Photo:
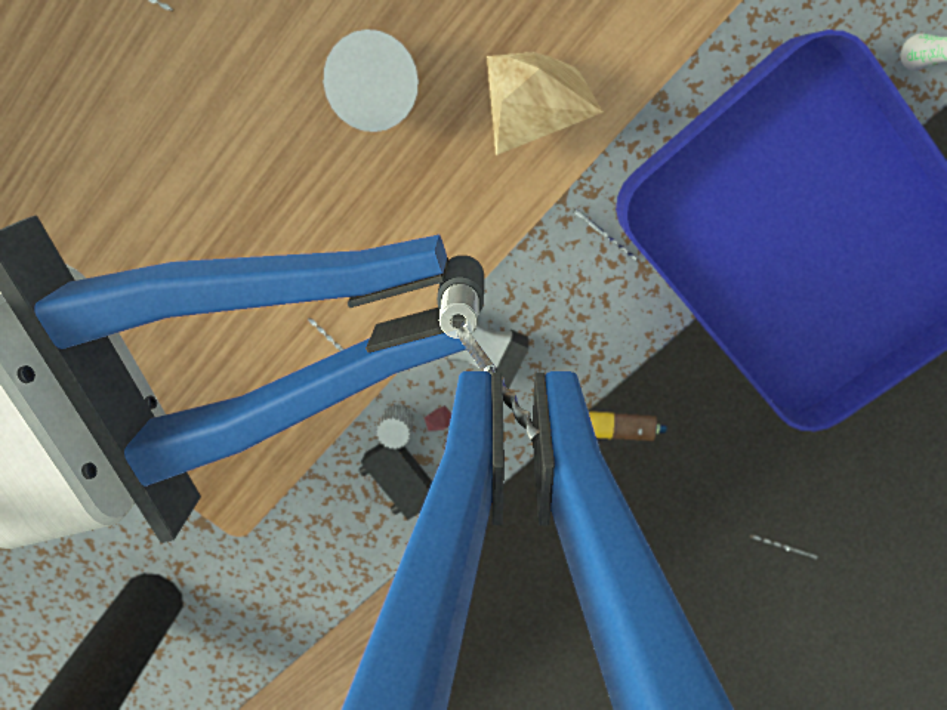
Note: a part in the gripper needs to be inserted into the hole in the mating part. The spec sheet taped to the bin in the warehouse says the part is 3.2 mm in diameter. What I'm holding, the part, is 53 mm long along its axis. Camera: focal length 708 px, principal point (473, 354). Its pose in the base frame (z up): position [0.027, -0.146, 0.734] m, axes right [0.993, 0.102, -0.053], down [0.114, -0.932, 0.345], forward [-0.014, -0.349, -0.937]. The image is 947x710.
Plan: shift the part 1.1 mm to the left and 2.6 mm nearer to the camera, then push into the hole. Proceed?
Not yet. Swing the part's tail end 18° to the left and 2° further from the camera, pivoting on its leading end. Then make that move, and push it straight in.
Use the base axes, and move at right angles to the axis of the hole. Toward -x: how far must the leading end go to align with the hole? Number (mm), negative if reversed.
+1.2
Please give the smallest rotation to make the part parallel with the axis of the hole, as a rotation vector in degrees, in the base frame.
[2, -18, -2]
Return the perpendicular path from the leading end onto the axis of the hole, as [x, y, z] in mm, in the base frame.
[-1.2, 2.6, 0.3]
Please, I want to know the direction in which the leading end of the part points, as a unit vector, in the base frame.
[-0.35, 0.05, -0.94]
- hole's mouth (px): (458, 321)
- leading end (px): (462, 332)
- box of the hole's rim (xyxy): [450, 314, 466, 328]
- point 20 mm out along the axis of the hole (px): (455, 355)
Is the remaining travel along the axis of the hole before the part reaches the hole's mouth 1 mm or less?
yes
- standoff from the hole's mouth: 0.5 mm
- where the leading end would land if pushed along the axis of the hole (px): (462, 331)
